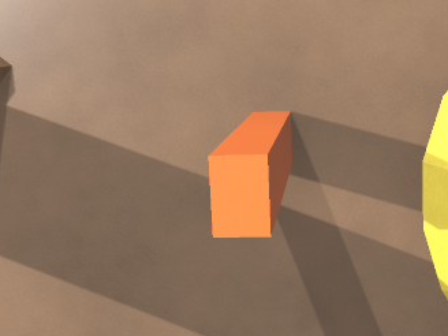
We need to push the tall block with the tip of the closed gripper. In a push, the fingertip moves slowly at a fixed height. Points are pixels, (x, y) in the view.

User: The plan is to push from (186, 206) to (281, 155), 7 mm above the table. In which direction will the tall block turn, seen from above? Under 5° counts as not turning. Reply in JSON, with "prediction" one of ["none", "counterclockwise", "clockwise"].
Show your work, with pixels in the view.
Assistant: In the view, it goes mostly right.
The center of mass is at (260, 160). Projected to the push's height, it's at (271, 140).
The push's line passes below the center of mass.
Pushing right, below the center of mass, turns it counterclockwise.
Answer: {"prediction": "counterclockwise"}
